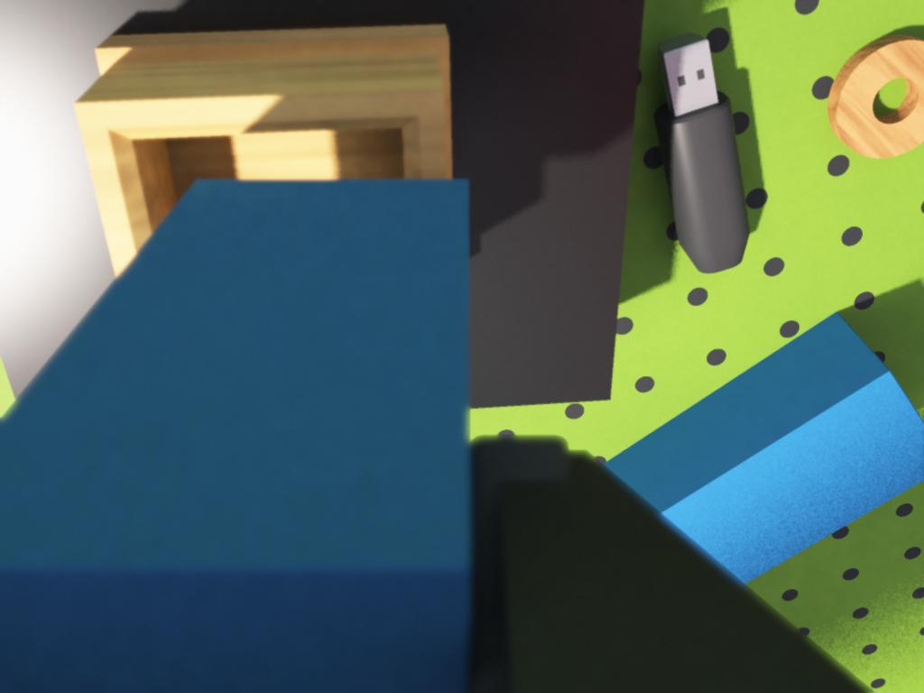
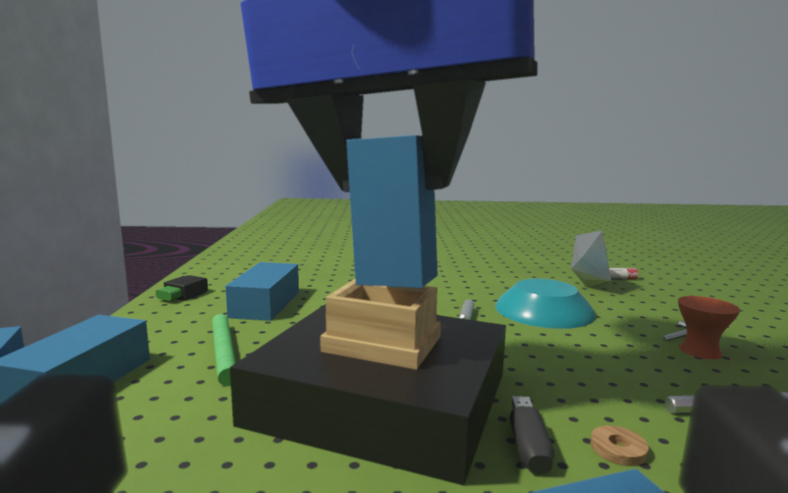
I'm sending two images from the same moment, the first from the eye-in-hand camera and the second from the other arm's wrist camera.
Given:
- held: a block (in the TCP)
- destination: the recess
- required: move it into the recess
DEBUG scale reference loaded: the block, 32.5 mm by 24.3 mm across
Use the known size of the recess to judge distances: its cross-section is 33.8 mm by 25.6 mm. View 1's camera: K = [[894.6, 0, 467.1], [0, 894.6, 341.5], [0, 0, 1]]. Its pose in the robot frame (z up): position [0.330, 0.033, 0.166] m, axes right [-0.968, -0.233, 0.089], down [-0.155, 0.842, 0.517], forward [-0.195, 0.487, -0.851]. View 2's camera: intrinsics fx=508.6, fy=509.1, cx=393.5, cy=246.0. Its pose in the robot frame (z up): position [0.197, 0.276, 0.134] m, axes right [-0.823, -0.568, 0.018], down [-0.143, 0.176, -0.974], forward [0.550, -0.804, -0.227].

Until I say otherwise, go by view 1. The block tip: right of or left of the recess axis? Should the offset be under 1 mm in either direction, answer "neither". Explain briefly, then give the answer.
Tip at [339, 271], recess at [279, 233]
Gap along the axis ≈ 7.4 mm
Pushed straight in, it lands at [341, 246]
Its miss has a component of 63.3 px right
Scale that way ≈ 7.7 px/mm
Offset = 63.3 / 7.7 = 8.2 mm
=> Right
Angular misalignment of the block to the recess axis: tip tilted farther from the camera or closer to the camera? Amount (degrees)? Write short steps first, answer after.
If it were straight, the block would be seen about 27° from end-on
It's seen about 26° from end-on
Its rear end leans 27 - 26 = 1° closer to the camera, so its tip points farther from the camera
=> 1 degree farther
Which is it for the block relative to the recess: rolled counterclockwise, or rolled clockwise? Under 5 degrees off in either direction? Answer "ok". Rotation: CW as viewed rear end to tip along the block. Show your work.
Across its tip, its midline runs from [211, 271] to [468, 271]
Matched to the recess, that would run from [211, 273] to [468, 269]
So it's rolled about 1° clockwise
=> ok
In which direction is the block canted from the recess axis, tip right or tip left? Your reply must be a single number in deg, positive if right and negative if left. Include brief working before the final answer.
Tip at [339, 271]
50 mm back along its center line: [259, 539]
If it were straight, that would be at [319, 557]
The difference has a component of 62.1 px left
At about 13.01 px/mm, that's 62.1 / 13.01 = 4.8 mm
Its rear end leans asin(4.8 / 50) = 6° that way, so its tip points right
=> 6
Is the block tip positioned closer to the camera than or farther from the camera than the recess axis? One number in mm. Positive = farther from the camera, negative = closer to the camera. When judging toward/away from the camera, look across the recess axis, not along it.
0.5
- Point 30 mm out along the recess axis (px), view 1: [253, 353]
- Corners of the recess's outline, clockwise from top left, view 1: [127, 144], [403, 132], [412, 310], [166, 324]
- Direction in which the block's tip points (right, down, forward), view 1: [0.00, -0.48, 0.88]
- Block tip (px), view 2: [397, 280]
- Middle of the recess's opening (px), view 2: [383, 292]
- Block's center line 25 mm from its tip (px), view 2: [395, 228]
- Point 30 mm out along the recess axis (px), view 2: [384, 231]
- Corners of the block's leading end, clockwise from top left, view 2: [355, 285], [376, 274], [437, 276], [422, 288]
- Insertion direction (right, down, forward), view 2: [-0.02, 0.97, 0.23]
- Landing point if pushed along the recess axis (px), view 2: [397, 295]
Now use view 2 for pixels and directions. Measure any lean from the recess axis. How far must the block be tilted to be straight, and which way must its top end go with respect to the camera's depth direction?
4 degrees, top end toward the camera
